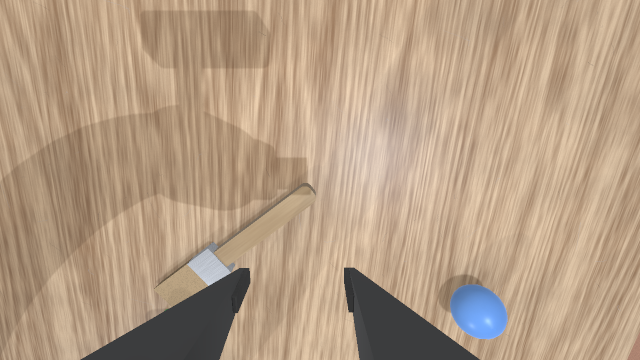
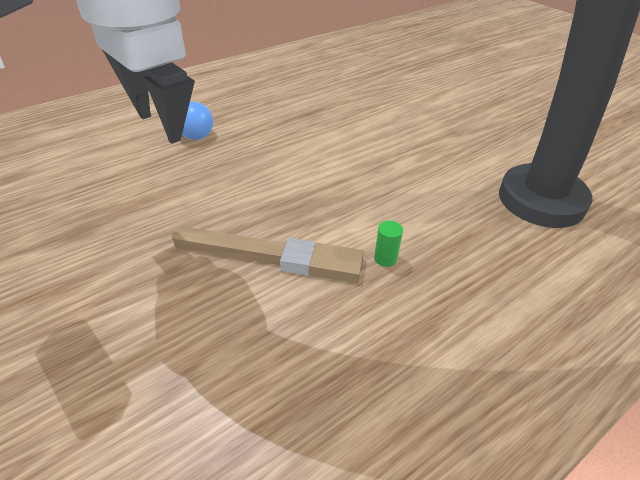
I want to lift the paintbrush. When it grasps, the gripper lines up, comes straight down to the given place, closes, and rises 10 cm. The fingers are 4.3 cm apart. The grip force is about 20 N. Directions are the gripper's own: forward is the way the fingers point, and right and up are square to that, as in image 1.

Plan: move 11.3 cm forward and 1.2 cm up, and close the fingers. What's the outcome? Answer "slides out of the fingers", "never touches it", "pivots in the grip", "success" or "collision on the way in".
slides out of the fingers
